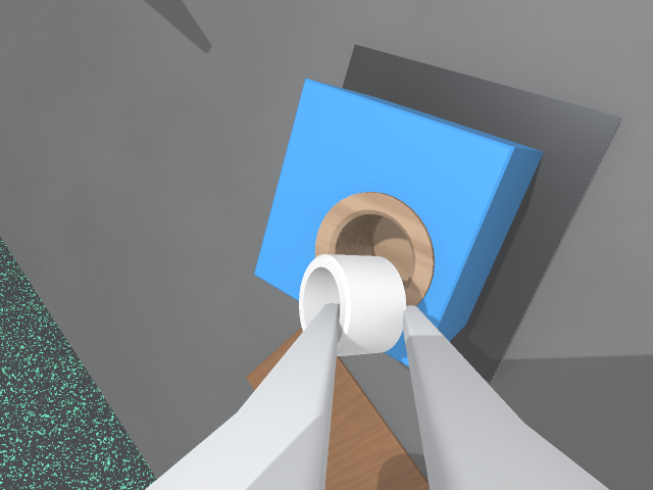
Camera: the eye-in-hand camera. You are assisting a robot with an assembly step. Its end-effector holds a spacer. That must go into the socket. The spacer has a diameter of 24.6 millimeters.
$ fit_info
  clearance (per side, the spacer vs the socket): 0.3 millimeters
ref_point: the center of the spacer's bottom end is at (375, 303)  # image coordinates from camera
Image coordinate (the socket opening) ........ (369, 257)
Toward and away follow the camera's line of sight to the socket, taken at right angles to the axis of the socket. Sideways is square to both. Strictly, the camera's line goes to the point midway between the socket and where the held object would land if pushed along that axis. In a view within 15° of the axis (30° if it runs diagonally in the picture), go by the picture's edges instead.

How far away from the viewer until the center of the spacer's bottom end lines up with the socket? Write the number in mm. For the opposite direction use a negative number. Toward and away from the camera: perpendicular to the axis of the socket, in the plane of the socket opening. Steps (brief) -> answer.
Leading end at (375, 303), socket at (369, 257)
Gap along the axis ≈ 14.6 mm
Pushed straight in, it lands at (398, 291)
Its miss has a component of 11.9 px toward the viewer
Scale that way ≈ 3.08 px/mm
Offset = 11.9 / 3.08 = 3.9 mm
So: 3.9
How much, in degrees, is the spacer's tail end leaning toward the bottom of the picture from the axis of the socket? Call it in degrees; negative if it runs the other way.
-20
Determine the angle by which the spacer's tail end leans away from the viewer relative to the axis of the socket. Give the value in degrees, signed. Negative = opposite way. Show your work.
Leading end at (375, 303)
10 mm back along its center line: (342, 304)
If it were straight, that would be at (357, 314)
The difference has a component of 12.3 px away from the viewer
At about 3.42 px/mm, that's 12.3 / 3.42 = 3.6 mm
Its tail end leans asin(3.6 / 10) = 21° that way, so its leading end points toward the viewer
So: 21
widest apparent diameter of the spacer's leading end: 96 px
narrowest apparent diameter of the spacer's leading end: 56 px
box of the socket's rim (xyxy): [332, 214, 410, 300]
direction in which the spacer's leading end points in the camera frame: [0.87, 0.04, 0.49]
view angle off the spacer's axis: 54°
